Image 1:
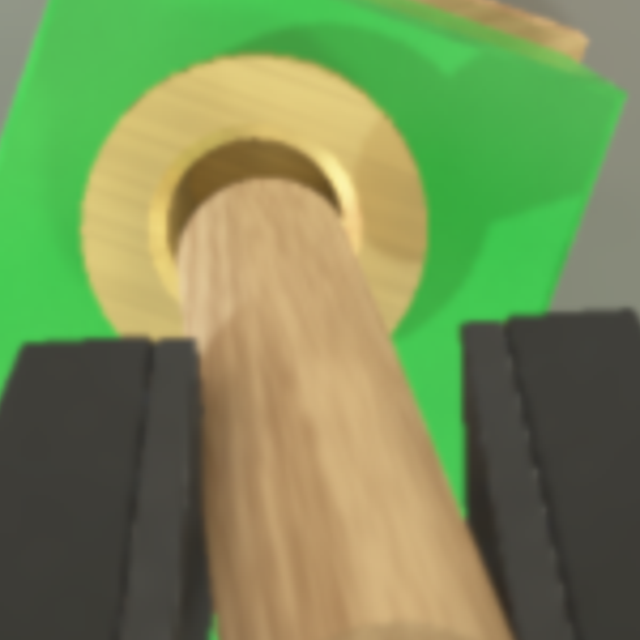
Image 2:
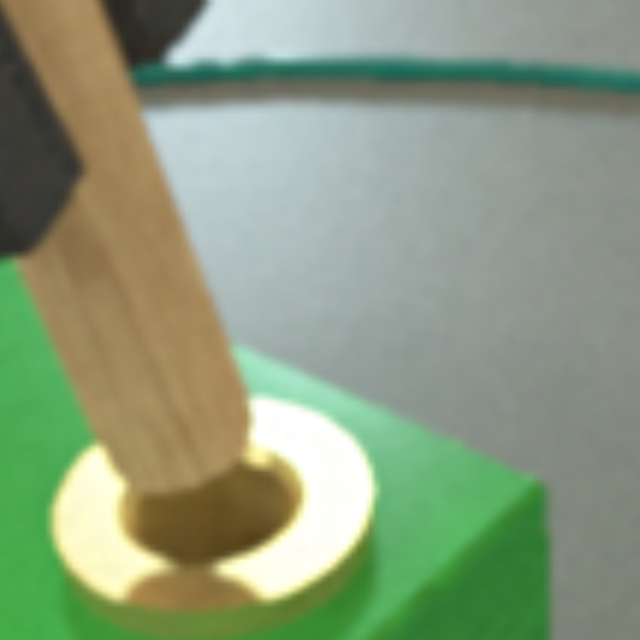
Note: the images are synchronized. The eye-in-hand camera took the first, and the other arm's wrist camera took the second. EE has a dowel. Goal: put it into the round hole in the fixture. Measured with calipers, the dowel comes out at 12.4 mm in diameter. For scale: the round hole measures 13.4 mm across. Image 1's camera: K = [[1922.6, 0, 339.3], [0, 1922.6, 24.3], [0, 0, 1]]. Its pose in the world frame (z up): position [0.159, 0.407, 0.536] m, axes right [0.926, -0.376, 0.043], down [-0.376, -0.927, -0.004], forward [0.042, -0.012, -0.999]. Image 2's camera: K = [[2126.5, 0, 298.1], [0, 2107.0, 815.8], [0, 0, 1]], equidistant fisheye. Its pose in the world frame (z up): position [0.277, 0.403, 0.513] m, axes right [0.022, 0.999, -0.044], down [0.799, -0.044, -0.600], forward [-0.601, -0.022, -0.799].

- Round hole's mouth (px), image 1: (254, 229)
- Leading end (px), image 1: (265, 263)
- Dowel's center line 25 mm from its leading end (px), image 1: (299, 399)
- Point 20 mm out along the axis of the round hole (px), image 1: (246, 283)
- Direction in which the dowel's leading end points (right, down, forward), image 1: [-0.12, -0.19, 0.97]
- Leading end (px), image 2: (181, 436)
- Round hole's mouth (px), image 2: (211, 500)
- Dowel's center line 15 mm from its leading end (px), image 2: (122, 294)
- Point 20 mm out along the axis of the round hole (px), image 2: (176, 304)
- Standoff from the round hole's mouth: 0.007 m
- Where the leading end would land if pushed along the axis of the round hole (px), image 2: (194, 505)
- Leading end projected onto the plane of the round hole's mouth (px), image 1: (267, 244)

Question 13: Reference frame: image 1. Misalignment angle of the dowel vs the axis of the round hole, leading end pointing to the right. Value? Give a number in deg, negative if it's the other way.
-6

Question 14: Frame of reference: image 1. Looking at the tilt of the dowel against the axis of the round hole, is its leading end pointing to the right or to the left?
Left

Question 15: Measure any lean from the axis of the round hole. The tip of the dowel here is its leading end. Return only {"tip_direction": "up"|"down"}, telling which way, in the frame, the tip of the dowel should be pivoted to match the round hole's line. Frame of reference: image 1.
{"tip_direction": "down"}

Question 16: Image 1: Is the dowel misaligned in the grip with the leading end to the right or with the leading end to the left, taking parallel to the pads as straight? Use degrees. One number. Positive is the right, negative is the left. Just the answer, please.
-5

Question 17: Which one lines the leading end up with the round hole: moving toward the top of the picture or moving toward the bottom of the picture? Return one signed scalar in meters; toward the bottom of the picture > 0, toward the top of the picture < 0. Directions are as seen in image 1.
-0.001

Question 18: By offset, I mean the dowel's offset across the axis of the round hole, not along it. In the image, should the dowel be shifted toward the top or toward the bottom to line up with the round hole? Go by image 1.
Toward the top

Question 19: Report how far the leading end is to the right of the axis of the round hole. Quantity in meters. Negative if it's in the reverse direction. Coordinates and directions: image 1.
0.001

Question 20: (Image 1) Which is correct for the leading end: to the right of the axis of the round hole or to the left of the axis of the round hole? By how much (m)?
0.001 m right

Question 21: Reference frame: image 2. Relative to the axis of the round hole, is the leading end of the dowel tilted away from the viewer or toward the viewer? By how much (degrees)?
1 degree away

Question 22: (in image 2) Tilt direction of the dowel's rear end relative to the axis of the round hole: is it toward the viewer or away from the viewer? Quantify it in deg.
1 degree toward
